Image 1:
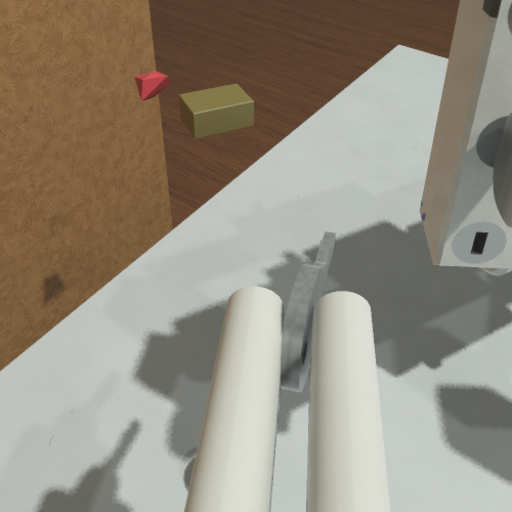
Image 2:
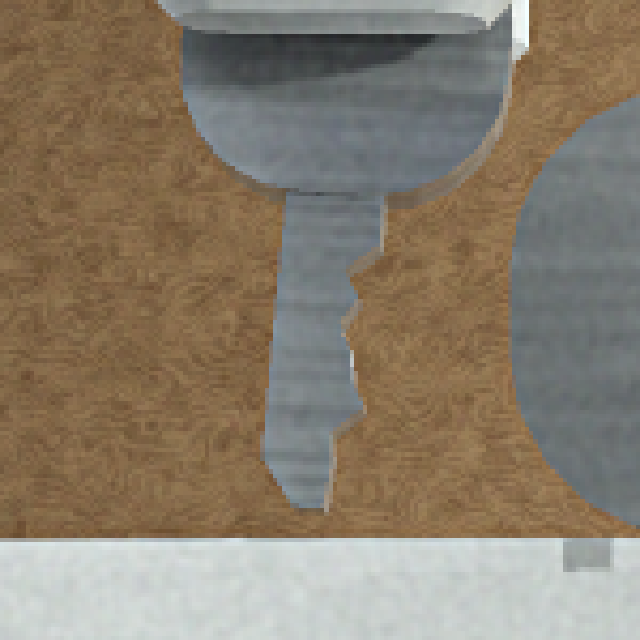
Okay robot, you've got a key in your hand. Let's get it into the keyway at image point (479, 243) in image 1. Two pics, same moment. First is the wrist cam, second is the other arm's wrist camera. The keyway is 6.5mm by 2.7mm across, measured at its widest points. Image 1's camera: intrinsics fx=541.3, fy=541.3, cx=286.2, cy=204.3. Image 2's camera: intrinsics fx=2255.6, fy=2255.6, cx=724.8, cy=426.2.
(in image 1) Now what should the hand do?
Swing the key's back end 8.8° to the right and 6.0° further from the camera, pivoting on its tip. Shift the key 32.5 mm to the right and 11.1 mm further from the camera. Then push it straight in.
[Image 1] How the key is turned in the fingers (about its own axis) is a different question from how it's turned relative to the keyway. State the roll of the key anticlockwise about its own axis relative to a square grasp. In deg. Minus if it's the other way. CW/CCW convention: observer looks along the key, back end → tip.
-0.3
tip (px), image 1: (330, 235)
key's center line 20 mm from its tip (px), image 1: (313, 290)
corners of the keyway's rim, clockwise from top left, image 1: (476, 231), (488, 232), (482, 254), (470, 253)
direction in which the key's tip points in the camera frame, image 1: [0.23, -0.50, 0.84]
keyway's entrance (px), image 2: (176, 539)
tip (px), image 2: (310, 510)
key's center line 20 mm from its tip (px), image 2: (337, 202)
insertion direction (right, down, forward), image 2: [0.00, 1.00, -0.05]
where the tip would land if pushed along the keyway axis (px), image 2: (309, 537)
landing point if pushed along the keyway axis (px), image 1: (330, 231)
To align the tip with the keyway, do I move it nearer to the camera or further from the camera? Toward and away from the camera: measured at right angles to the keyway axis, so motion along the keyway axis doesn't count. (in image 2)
nearer
